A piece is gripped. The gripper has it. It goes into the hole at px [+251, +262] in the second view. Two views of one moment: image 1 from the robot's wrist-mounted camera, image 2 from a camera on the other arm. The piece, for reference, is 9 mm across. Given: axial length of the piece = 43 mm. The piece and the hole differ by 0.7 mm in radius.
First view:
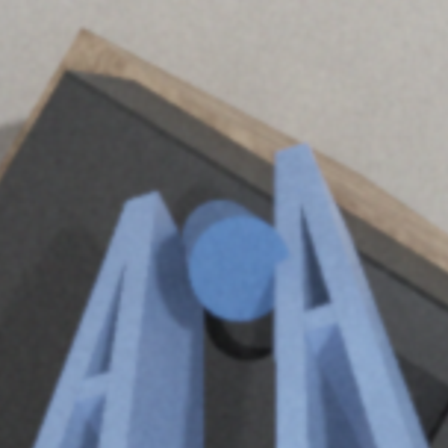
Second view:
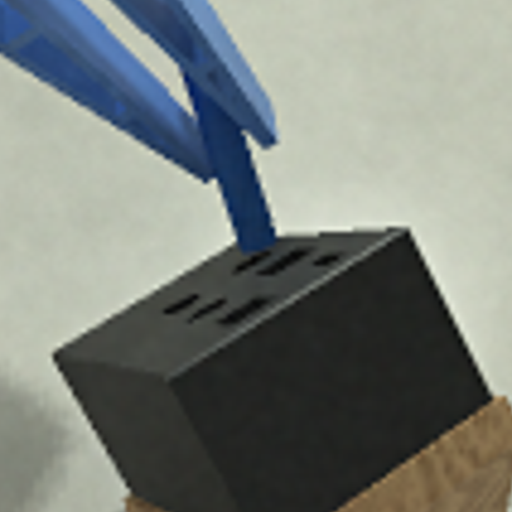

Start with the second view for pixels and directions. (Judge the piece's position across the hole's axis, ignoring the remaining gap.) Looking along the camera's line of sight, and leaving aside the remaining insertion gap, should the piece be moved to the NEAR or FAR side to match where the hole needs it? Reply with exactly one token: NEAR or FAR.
NEAR

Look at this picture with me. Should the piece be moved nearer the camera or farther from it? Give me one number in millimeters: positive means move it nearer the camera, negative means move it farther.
+8.7 mm

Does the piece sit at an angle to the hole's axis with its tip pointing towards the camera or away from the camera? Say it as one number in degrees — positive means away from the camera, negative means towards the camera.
+7

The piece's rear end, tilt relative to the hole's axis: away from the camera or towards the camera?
towards

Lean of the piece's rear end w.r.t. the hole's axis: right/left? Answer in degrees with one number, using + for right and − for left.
+9

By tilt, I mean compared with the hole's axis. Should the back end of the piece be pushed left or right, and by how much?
Left, 9°

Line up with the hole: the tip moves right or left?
left

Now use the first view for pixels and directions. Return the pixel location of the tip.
[221, 239]

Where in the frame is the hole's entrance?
[247, 315]

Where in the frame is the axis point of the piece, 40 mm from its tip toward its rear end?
[238, 265]

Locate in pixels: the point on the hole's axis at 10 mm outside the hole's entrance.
[234, 326]

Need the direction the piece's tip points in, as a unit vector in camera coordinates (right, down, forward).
[-0.05, 0.11, 0.99]

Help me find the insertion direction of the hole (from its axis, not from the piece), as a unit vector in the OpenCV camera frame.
[0.15, 0.09, 0.98]

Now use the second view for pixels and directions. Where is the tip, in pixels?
[259, 245]

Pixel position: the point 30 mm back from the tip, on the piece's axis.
[218, 119]

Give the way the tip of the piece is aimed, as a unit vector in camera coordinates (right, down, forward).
[0.28, 0.89, 0.35]

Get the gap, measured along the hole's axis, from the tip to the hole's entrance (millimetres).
1.0 mm

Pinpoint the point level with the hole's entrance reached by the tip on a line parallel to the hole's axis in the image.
[261, 249]

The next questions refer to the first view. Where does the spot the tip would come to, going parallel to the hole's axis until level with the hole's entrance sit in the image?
[222, 238]
